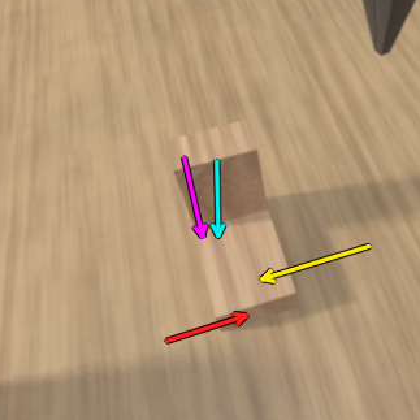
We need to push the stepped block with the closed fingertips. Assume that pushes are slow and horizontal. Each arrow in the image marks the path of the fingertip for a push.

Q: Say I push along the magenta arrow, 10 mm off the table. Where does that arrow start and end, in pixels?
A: From (184, 158) to (202, 236)

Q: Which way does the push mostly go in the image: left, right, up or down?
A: down

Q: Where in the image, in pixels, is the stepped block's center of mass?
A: (231, 217)

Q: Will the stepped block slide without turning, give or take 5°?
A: No.
